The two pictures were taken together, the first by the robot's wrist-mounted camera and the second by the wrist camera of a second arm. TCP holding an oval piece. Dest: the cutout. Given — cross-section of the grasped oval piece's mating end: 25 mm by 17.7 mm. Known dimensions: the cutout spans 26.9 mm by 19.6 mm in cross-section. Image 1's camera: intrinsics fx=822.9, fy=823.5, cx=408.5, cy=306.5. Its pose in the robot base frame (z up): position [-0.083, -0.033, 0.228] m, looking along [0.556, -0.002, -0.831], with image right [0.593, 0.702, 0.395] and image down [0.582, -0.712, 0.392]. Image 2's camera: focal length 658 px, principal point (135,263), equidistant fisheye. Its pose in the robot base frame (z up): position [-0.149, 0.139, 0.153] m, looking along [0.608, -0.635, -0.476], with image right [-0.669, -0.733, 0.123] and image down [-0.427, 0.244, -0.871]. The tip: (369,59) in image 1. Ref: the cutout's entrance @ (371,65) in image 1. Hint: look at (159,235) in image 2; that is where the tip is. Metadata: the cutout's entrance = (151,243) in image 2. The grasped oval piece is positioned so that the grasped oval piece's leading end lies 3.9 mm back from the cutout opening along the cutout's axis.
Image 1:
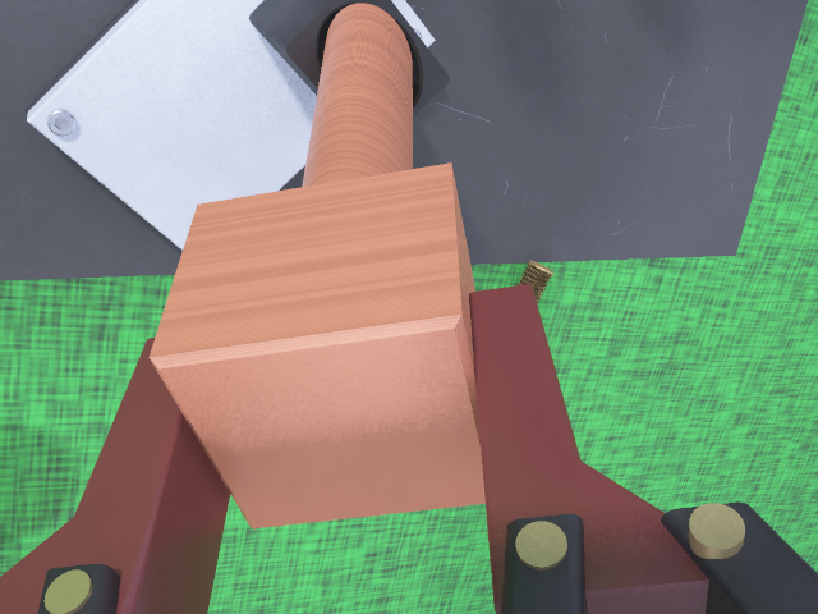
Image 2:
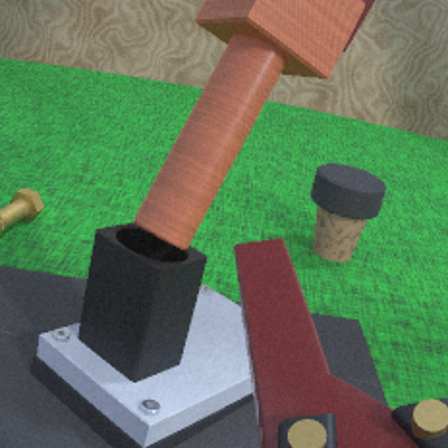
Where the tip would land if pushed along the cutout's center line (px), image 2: (156,246)
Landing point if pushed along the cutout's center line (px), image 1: (364,56)

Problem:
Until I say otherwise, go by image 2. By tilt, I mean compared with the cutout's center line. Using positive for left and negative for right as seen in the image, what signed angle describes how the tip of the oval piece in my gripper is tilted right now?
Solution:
16°
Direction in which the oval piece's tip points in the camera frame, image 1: [0.00, -0.68, 0.73]
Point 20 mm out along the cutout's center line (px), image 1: (402,86)
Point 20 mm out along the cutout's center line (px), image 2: (163,185)
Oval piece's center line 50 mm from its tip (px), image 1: (358,201)
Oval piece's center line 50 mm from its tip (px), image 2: (232,99)

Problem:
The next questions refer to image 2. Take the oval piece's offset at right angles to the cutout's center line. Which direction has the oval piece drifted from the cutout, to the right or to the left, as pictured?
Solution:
It has drifted to the right.

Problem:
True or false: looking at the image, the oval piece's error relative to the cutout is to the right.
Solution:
True

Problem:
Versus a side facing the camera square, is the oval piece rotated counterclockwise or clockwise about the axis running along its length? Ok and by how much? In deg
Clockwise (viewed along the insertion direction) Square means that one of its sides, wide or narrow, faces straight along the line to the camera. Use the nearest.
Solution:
Counterclockwise, 28°

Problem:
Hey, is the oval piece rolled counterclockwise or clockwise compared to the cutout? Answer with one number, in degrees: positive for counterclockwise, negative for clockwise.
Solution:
-25

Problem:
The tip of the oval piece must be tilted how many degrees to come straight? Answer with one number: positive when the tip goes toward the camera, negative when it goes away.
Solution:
-19°

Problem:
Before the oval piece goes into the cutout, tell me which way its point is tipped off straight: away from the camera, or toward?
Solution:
Toward

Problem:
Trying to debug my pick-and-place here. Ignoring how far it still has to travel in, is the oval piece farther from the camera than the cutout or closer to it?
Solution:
Closer
